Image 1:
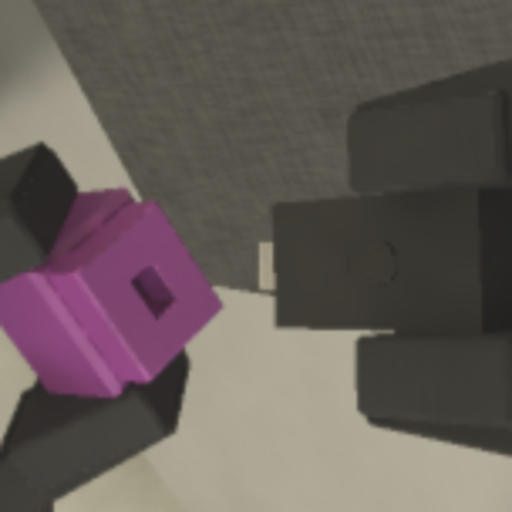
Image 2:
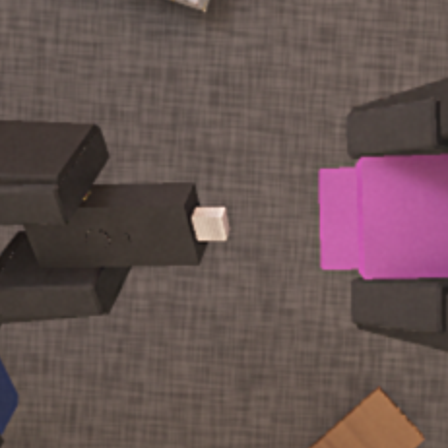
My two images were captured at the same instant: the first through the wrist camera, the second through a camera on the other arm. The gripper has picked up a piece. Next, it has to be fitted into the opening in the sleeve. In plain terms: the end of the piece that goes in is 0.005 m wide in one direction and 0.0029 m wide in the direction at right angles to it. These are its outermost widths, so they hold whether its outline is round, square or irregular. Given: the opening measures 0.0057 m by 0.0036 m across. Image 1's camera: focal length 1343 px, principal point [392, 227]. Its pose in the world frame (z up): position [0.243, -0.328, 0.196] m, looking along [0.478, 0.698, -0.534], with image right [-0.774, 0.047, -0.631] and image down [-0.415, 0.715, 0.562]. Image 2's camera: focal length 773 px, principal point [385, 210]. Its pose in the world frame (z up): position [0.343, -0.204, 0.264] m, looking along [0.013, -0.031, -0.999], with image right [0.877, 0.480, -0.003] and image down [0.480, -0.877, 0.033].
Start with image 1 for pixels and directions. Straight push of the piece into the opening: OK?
No. Turn the piece 36° counterclockwise, as seen from its rear end. Move the piece 2.4 mm toward the bottom of the picture and 2.7 mm to the near side. Then push it straight in.
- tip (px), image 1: [269, 265]
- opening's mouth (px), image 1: [154, 290]
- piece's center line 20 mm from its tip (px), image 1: [396, 262]
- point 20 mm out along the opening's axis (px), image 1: [259, 288]
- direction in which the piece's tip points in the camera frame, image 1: [-0.69, 0.04, 0.72]
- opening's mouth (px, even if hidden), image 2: [326, 219]
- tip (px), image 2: [225, 223]
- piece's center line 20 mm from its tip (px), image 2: [115, 225]
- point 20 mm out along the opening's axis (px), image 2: [210, 222]
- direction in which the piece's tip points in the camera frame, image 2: [1.00, -0.02, -0.08]
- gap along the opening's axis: 18.4 mm
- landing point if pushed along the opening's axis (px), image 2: [329, 220]
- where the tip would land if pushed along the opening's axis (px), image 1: [173, 269]

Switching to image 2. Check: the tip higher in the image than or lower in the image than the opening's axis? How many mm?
0.3 mm lower
